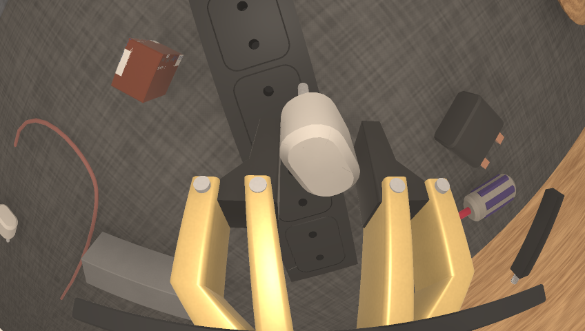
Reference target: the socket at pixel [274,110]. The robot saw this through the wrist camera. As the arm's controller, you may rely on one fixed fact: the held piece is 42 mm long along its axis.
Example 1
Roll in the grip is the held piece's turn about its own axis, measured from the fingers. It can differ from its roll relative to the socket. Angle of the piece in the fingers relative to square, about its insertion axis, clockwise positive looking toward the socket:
-31°
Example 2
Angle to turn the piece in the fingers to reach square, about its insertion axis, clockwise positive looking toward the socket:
+31°
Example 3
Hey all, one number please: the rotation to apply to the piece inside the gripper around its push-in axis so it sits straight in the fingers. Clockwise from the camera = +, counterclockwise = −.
31°
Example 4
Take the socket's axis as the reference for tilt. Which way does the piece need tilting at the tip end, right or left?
Left
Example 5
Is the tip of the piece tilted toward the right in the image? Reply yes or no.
yes
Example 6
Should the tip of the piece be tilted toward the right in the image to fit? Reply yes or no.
no
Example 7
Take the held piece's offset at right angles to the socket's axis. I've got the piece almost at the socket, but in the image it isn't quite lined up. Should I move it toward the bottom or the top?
bottom
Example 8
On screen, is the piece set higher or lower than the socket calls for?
higher
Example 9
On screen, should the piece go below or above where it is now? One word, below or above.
below
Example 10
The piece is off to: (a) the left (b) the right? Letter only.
b
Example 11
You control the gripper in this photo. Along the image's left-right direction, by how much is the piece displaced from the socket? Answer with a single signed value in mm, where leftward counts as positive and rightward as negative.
-17.1 mm
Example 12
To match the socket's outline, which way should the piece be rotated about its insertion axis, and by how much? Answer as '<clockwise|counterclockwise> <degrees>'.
clockwise 15
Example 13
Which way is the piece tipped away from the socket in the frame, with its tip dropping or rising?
rising
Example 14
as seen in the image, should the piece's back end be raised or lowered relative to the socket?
it should be raised.
